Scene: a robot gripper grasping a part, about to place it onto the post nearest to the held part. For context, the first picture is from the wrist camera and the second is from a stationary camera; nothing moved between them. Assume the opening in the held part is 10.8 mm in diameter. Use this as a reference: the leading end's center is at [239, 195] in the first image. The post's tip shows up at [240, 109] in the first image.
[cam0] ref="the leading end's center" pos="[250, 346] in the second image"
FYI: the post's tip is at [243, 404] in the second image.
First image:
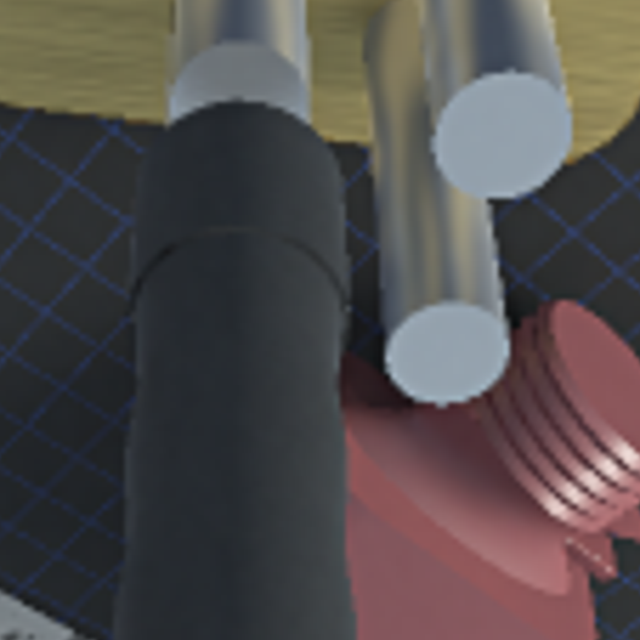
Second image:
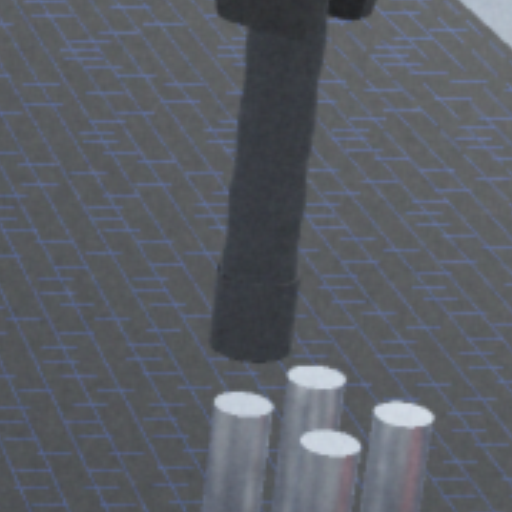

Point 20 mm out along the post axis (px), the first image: [238, 266]
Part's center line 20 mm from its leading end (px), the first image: [237, 373]
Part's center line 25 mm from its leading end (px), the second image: [265, 218]
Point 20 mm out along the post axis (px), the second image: [255, 303]
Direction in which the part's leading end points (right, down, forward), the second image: [-0.02, 0.90, 0.44]
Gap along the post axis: 12 mm
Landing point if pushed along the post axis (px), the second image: [243, 404]
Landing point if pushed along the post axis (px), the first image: [240, 109]

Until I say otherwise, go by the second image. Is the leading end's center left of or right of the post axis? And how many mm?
0 mm

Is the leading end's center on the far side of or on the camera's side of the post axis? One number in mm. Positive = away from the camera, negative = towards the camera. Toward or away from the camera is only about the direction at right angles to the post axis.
0

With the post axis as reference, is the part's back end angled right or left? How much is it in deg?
0 degrees
